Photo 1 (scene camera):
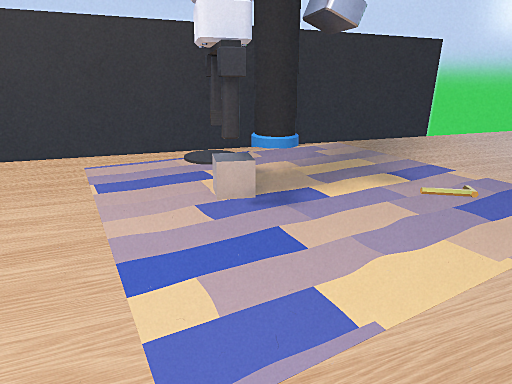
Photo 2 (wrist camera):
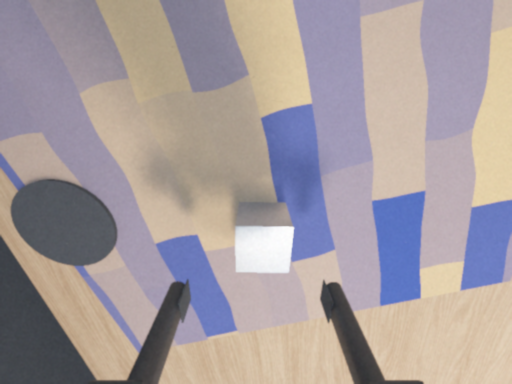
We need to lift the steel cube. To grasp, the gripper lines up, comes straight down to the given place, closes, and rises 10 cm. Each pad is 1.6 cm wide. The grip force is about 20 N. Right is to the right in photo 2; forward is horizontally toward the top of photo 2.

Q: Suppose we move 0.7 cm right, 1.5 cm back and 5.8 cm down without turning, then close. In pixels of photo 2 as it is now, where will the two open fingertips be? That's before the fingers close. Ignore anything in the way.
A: (217, 251) and (308, 251)

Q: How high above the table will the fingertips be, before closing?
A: 0.9 cm

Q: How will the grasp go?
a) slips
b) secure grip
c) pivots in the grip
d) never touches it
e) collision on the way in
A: b
